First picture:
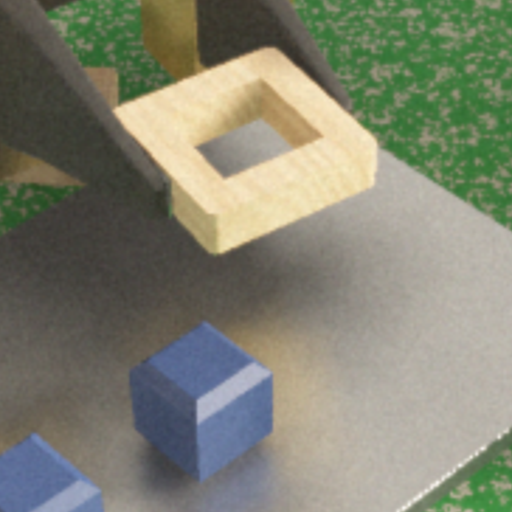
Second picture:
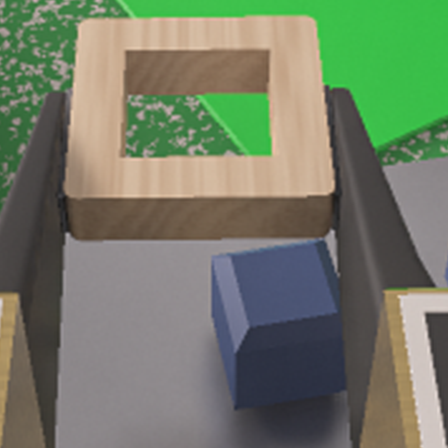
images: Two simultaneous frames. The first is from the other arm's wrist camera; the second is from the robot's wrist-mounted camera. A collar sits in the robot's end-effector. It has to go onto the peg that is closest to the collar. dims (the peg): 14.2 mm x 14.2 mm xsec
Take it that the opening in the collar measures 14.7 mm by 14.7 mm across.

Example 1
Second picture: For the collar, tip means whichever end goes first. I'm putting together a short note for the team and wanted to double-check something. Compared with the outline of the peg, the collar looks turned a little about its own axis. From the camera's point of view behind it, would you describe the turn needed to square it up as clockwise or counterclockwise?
Counterclockwise

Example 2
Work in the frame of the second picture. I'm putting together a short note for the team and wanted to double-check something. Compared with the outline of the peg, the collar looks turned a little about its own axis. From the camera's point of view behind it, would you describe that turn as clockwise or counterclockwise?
Clockwise

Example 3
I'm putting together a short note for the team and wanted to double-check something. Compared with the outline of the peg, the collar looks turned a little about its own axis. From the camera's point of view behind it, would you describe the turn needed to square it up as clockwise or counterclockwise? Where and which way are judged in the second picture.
Counterclockwise

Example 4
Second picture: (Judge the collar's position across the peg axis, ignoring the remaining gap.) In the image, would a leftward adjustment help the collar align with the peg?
No

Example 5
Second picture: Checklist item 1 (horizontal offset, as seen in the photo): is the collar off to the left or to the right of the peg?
Left

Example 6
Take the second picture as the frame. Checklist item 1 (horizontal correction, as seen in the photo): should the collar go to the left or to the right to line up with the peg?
Right

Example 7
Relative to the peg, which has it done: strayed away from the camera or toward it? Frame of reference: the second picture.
toward
